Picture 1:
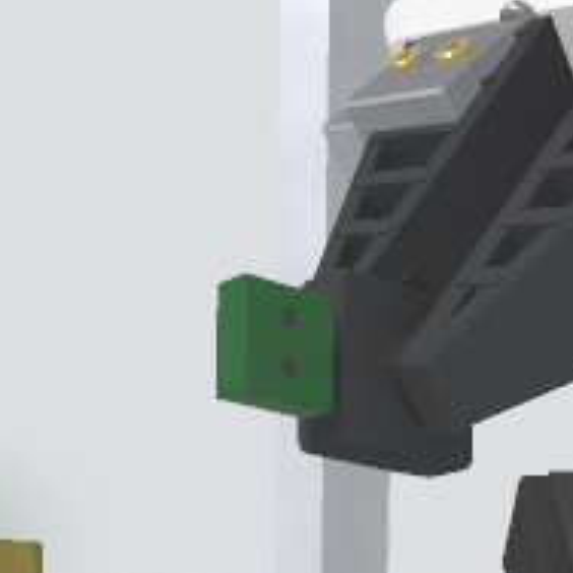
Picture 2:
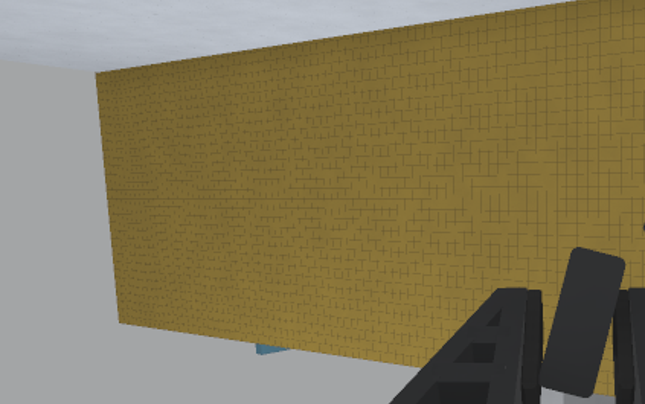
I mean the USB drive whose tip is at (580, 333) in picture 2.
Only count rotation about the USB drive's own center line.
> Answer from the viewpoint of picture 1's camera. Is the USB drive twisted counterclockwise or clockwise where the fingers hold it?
counterclockwise
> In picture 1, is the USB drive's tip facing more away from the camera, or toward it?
toward
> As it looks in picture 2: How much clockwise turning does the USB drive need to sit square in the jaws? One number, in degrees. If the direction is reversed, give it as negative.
-14.4
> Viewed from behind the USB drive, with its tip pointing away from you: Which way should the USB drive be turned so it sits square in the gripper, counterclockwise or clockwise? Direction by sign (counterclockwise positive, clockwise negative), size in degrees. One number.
14.4
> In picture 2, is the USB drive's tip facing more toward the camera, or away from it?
away
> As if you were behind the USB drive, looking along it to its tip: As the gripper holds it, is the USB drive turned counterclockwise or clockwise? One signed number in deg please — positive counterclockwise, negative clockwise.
-14.4
